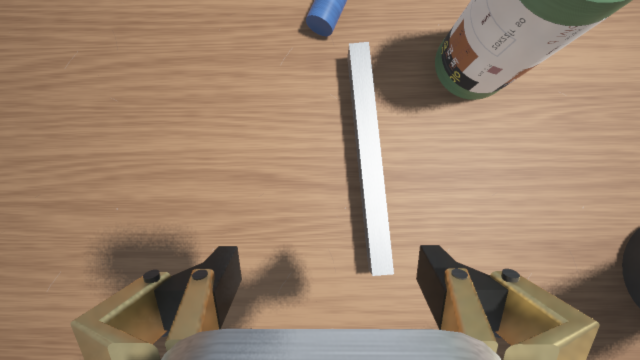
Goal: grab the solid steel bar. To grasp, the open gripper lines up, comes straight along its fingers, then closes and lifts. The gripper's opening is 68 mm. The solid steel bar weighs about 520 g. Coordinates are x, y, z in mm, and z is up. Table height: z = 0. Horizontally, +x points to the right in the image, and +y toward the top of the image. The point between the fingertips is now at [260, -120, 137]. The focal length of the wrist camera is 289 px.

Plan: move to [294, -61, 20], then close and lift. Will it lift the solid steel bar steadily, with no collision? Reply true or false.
true
